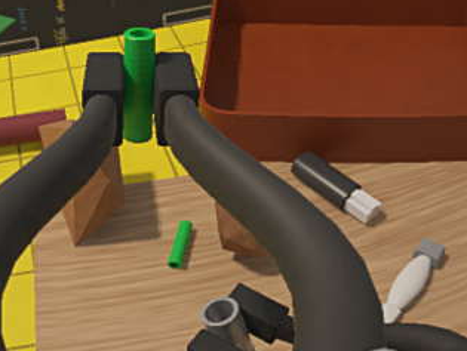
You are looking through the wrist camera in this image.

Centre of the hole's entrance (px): [219, 311]
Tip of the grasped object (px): [137, 135]
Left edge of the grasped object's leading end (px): [123, 137]
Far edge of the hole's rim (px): [214, 301]
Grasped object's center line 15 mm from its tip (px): [139, 80]
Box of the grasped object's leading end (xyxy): [123, 128, 152, 143]
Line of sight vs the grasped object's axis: 58°
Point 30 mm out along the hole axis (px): [190, 244]
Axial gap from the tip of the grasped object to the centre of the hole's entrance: 68 mm
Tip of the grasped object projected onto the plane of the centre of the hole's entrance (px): [213, 313]
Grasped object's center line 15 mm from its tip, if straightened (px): [116, 83]
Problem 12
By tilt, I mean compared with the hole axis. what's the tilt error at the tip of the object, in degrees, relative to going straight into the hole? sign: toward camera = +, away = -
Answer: -5°
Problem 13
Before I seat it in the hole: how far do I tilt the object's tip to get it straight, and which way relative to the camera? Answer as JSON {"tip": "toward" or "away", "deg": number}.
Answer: {"tip": "toward", "deg": 5}
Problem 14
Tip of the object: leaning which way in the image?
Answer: Left
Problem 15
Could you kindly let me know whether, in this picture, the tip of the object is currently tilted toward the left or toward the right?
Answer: The tip is tilted toward the left.
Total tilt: 20°
